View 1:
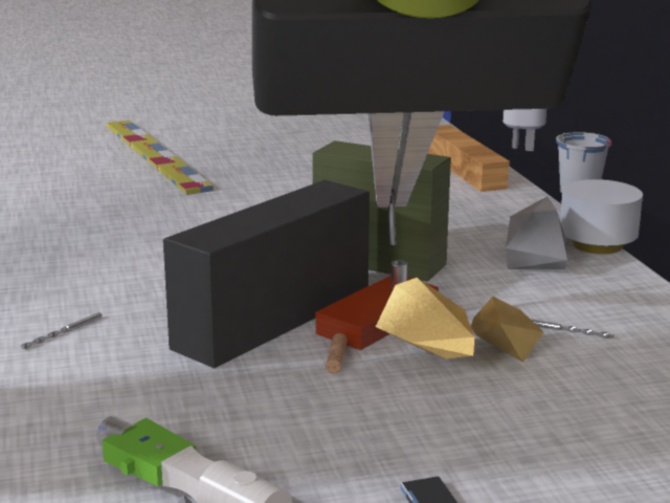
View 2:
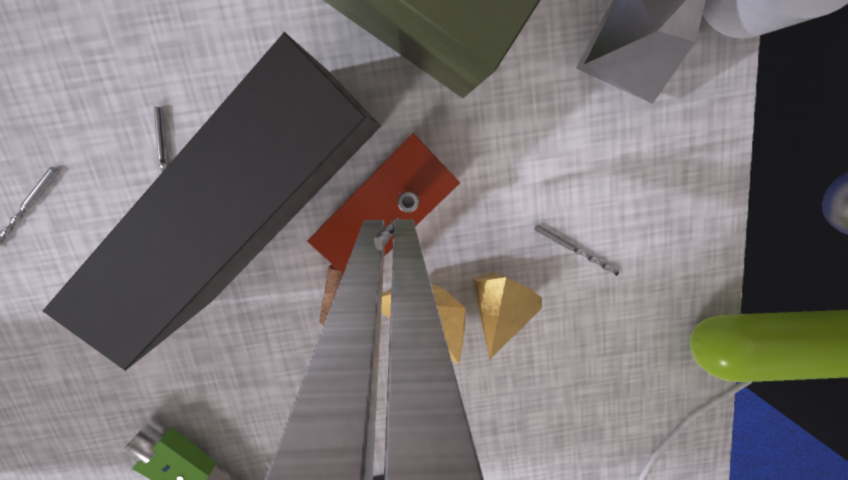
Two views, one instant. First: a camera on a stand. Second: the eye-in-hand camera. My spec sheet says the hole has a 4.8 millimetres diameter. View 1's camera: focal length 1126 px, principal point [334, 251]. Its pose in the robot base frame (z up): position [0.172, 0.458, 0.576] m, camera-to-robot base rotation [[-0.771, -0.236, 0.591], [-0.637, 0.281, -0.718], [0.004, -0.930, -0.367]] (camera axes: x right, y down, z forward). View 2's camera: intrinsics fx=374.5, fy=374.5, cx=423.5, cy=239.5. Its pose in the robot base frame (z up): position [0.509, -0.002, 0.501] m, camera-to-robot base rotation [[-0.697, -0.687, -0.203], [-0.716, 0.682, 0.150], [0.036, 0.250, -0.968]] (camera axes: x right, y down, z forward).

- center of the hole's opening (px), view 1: [399, 262]
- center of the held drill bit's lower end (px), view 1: [392, 244]
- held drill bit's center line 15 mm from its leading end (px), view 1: [391, 216]
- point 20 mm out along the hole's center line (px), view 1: [399, 226]
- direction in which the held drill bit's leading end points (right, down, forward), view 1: [0.05, 0.96, 0.27]
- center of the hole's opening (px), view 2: [408, 202]
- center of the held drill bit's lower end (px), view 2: [396, 222]
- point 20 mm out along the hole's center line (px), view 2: [407, 211]
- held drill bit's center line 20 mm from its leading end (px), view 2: [390, 228]
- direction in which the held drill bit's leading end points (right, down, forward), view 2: [0.01, -0.15, 0.99]
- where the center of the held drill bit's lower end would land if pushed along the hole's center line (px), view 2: [397, 215]
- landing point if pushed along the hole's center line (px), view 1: [392, 267]
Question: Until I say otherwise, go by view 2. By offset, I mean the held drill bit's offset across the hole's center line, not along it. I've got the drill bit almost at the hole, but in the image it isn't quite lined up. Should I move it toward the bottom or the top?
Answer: top
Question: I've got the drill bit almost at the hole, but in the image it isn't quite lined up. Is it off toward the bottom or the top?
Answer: bottom
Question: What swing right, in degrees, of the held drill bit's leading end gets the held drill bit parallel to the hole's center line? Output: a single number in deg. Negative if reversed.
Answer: -3
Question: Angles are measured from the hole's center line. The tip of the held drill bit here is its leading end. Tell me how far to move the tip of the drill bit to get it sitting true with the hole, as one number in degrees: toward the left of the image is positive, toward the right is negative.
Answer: 3°
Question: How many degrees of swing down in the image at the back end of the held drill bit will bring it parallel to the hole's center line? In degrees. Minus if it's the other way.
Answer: +6
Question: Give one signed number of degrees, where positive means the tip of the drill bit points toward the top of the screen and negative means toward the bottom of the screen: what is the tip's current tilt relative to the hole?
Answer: -6
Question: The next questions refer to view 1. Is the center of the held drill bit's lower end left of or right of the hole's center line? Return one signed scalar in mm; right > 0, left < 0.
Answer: -3.4
